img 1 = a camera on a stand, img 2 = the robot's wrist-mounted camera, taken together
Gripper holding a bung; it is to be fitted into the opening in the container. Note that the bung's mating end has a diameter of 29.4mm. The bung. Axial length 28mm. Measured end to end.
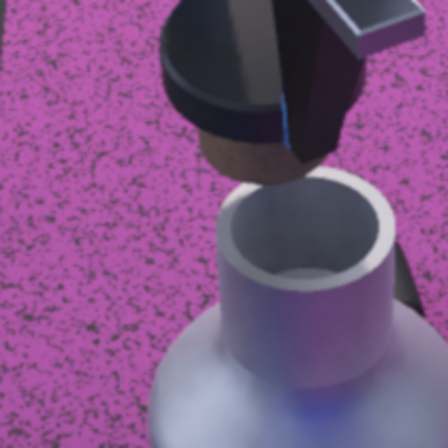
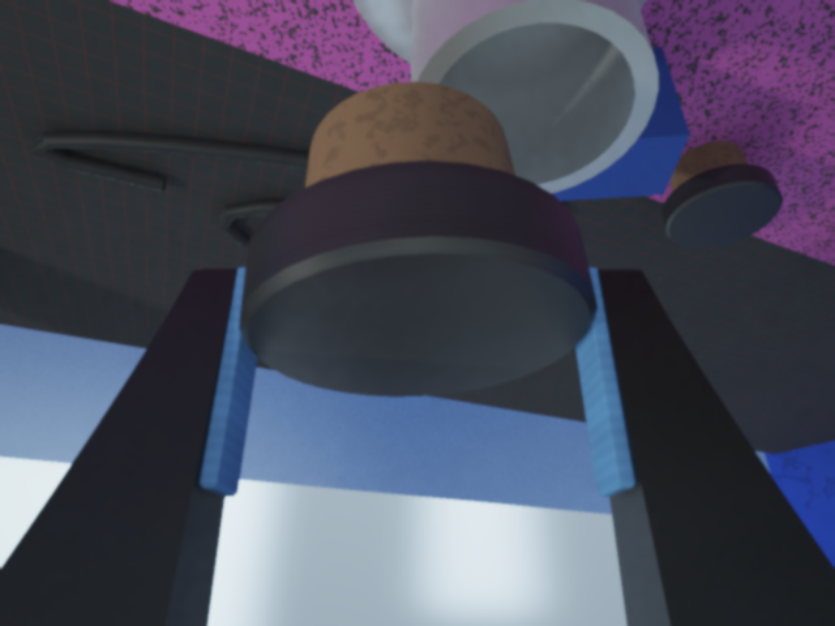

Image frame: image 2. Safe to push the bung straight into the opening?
Not yet. Swing the bung's tail end 4° left, pivoting on its leading end. Move the bung 17.9 mm right and 2.6 mm away from the camera. Then guide it straight in.

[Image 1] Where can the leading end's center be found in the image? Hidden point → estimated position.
(266, 136)

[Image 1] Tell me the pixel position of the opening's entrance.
(305, 226)

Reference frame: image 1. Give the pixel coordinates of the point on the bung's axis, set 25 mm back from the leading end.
(263, 47)

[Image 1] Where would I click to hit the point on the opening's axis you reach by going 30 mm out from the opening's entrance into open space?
(302, 113)

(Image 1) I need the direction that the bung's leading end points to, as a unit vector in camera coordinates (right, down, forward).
[0.03, 0.74, 0.67]

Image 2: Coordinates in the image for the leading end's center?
(409, 164)

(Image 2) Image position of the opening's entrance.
(529, 118)

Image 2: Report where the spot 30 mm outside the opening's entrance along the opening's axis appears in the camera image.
(549, 285)

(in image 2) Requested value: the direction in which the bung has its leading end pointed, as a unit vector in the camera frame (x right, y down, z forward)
[-0.05, -0.89, 0.45]

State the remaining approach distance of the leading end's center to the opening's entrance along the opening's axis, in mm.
10.1 mm

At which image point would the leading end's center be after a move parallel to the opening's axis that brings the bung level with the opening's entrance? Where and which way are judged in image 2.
(411, 114)

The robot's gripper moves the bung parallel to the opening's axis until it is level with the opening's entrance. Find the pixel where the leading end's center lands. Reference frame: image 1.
(267, 172)
